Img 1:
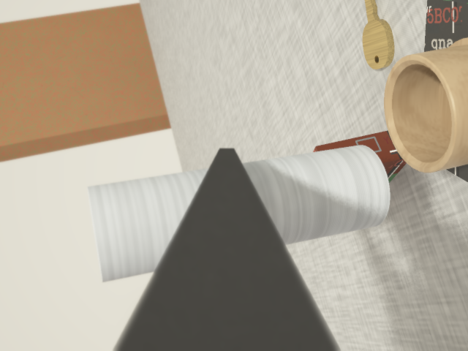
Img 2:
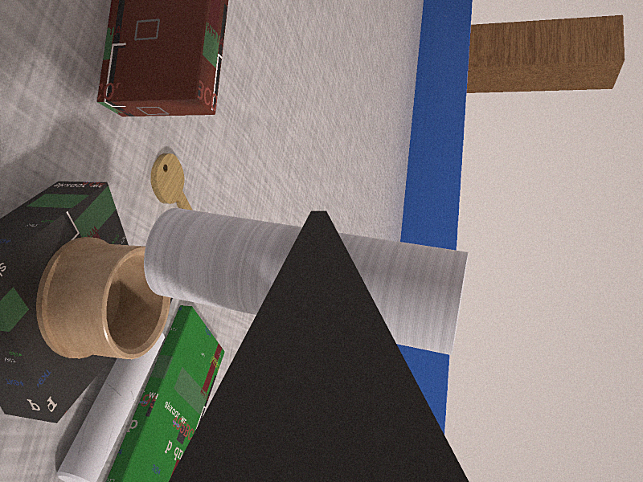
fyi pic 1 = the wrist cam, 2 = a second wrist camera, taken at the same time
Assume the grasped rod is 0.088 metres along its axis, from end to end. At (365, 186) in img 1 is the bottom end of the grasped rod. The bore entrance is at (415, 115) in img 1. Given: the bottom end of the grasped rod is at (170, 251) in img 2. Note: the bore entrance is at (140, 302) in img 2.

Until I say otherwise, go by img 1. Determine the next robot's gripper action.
Tilt the grasped rod's tail end 3° toward the bottom of the picture and 5° further from the camera, pivoting on its tip. Move the grasped rod 1.9 cm toward the top of the picture and 1.0 cm nearer to the camera. Then push it straight in.
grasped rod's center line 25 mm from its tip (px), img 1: (296, 198)
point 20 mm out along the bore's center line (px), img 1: (359, 127)
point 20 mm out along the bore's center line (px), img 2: (192, 307)
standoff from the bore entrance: 1.8 cm
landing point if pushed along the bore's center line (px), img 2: (122, 248)
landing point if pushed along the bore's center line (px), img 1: (412, 174)

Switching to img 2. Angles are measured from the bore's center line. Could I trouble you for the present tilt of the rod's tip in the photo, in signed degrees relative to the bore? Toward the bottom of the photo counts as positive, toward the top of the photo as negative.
-6°

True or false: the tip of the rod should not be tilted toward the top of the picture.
True
